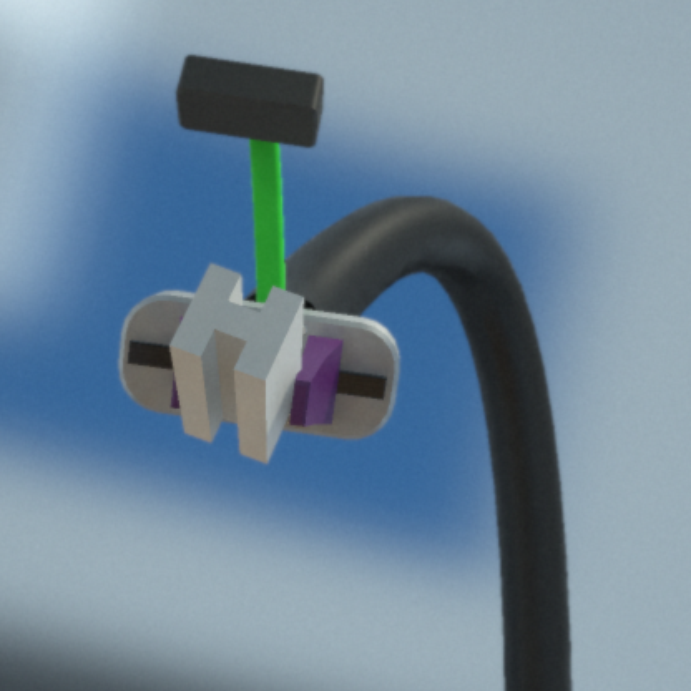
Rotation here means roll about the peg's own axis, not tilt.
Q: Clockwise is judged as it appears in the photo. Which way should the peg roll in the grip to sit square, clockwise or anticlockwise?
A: anticlockwise
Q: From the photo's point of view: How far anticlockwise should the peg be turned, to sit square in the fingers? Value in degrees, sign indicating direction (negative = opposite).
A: 13
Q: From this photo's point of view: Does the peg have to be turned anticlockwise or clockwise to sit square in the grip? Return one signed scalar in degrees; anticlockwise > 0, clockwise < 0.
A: 13
